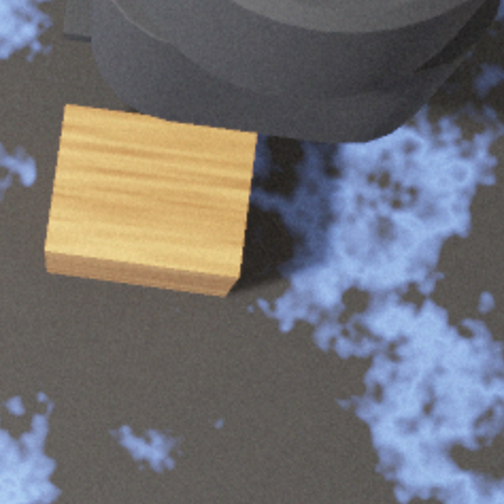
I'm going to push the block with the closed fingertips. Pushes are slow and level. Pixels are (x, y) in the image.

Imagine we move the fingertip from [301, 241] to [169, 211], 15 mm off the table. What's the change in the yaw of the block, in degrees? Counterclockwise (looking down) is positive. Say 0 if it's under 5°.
0
